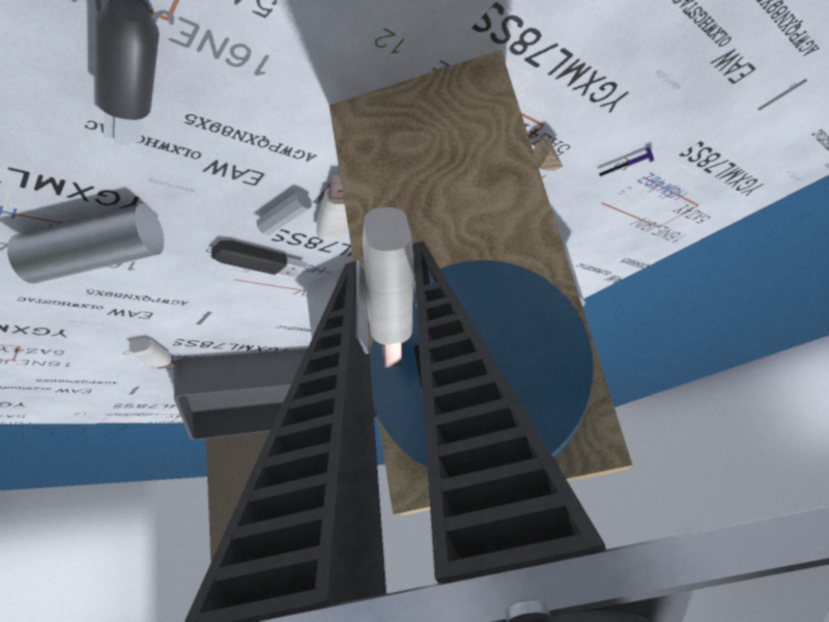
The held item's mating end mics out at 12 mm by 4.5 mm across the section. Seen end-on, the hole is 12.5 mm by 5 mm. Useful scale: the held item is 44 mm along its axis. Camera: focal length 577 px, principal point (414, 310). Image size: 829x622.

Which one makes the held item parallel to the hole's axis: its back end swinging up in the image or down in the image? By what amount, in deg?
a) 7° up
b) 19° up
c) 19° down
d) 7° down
c
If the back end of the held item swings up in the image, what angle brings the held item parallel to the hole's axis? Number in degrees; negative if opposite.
-19
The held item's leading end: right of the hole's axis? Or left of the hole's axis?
left
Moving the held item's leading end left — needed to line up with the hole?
no
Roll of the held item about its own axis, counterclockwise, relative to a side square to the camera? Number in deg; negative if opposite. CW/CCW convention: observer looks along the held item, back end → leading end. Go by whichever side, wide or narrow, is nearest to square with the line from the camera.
7
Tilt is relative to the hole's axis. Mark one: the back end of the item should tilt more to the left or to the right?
left
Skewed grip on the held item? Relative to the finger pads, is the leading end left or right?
left
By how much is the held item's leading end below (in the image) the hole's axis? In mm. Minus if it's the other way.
-3.0
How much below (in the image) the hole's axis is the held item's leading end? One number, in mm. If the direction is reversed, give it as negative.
-3.0
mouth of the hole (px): (425, 364)
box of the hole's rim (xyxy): [413, 341, 438, 387]
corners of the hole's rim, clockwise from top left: (413, 346), (429, 341), (438, 383), (421, 387)
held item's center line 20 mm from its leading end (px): (389, 301)
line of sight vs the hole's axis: 19°
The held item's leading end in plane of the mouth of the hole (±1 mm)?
no
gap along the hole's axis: 7.5 mm
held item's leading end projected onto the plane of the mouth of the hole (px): (397, 356)
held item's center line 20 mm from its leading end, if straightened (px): (368, 326)
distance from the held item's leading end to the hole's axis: 8.7 mm
